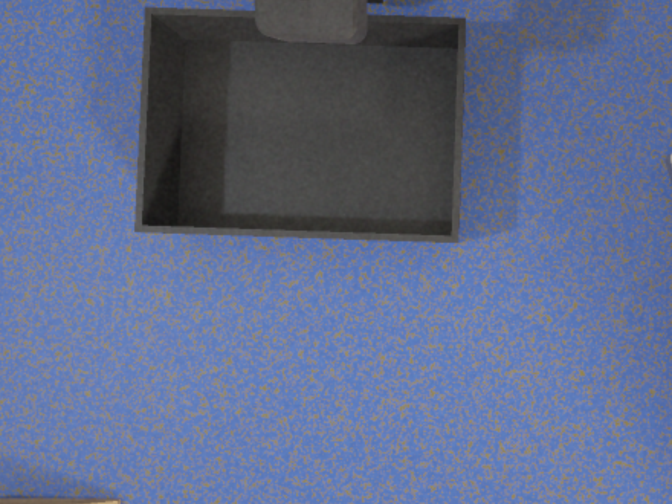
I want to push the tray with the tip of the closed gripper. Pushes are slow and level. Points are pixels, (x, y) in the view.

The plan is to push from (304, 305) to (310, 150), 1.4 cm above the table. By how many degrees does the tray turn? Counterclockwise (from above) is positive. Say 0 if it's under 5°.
0
